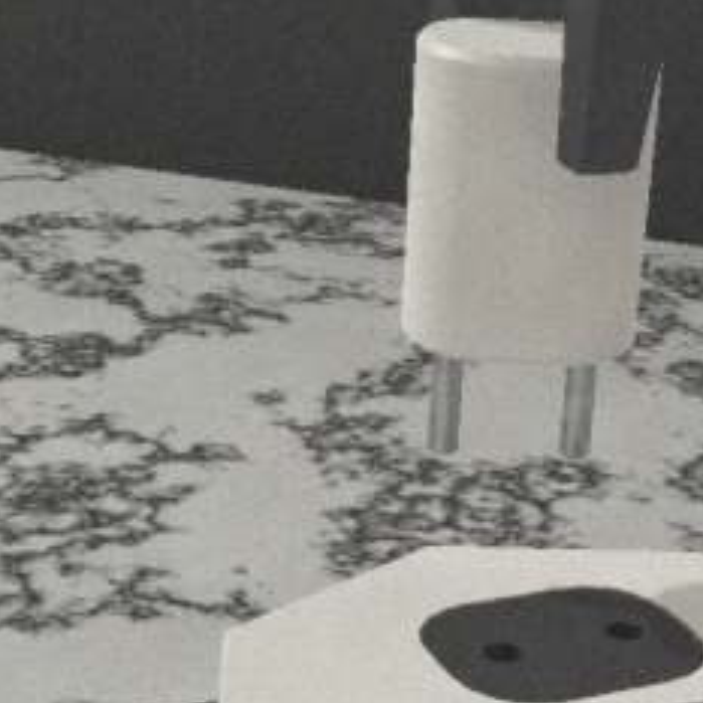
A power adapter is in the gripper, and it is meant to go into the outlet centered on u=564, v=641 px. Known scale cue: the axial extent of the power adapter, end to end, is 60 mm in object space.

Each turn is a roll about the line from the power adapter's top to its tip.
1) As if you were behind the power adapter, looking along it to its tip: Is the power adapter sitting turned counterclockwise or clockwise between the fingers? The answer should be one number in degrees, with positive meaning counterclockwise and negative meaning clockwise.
-25
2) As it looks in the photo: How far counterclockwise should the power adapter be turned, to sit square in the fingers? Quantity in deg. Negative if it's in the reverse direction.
+25
